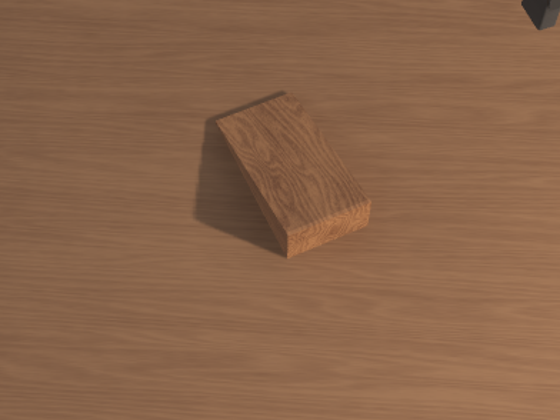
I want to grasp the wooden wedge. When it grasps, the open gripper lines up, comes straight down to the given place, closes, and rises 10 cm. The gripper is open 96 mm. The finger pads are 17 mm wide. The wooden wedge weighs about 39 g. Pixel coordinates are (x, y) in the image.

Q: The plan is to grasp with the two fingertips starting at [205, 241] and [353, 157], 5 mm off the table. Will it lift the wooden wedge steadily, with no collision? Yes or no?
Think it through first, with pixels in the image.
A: Way in: clear.
The fingers overlap it by 15 mm from their tips.
Width at the pads: 48 mm
Once gripped, the pads press on it about 5° from head-on.
Weight: about 39 g
Center of mass: [299, 182], 1 mm horizontally from the middle of where it's gripped
The pads can hold that.
Answer: Yes
